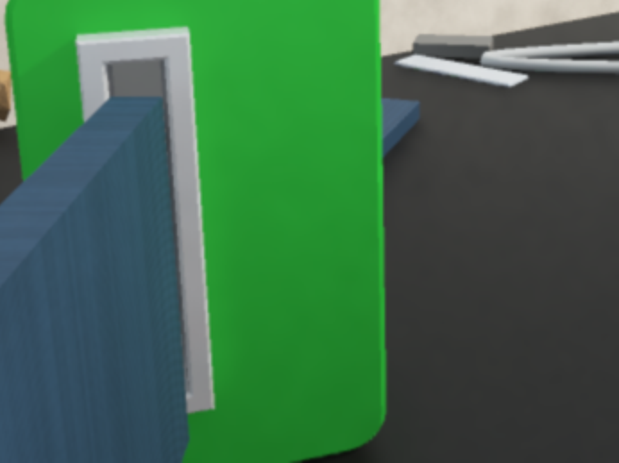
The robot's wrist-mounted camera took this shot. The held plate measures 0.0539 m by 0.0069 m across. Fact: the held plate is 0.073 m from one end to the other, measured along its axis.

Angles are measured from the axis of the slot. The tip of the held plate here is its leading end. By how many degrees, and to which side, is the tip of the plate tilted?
18° to the right
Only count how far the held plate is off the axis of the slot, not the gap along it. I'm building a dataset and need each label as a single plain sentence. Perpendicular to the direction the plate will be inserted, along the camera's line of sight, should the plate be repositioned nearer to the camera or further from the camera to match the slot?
It should be repositioned nearer to the camera.
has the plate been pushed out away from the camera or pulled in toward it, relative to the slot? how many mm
pushed out away from the camera, 1.3 mm
